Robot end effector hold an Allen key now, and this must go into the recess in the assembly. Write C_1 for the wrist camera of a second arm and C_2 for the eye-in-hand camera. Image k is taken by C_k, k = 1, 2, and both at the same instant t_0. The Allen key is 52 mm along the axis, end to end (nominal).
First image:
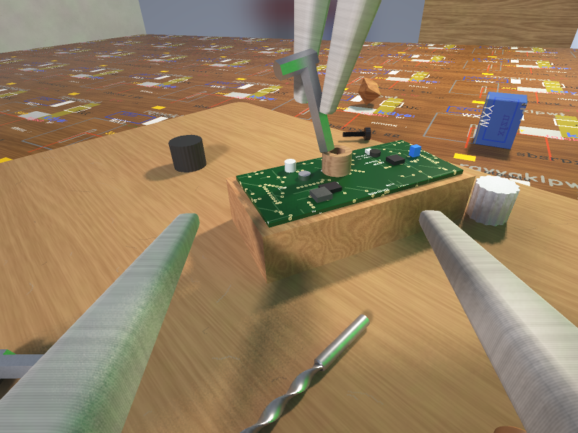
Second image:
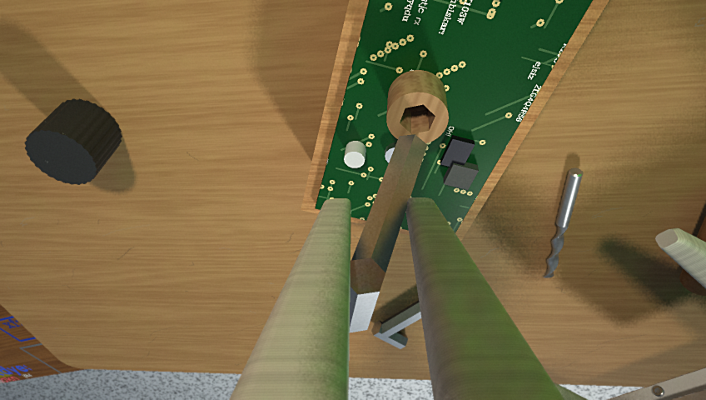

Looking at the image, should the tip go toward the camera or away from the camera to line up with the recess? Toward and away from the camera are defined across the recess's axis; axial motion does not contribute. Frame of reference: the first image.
away
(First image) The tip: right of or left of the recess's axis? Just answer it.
left
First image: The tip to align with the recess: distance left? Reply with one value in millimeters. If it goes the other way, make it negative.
-6
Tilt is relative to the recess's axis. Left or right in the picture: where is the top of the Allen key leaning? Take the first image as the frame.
Left
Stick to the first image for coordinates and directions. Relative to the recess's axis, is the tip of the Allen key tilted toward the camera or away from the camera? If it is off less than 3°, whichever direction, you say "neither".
toward
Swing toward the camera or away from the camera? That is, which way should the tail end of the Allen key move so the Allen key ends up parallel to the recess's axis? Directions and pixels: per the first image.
toward
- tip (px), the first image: (327, 150)
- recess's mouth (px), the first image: (337, 150)
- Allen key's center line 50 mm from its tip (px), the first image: (304, 55)
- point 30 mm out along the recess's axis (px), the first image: (340, 97)
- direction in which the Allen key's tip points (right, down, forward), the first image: [0.27, 0.85, 0.45]
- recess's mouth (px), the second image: (417, 119)
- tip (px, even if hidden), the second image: (412, 144)
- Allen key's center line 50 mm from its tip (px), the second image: (358, 296)
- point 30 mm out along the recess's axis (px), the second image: (419, 191)
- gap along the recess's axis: 2 mm
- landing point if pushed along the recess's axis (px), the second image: (412, 140)
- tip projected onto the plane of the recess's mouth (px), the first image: (327, 153)
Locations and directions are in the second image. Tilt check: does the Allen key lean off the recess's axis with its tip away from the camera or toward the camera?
toward
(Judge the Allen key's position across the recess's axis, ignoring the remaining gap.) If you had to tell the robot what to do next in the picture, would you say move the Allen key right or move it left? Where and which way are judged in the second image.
I'd say move it right.
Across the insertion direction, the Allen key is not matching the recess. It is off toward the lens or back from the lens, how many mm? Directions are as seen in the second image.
Back from the lens, 7 mm.
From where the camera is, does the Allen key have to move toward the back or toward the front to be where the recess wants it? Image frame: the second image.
front
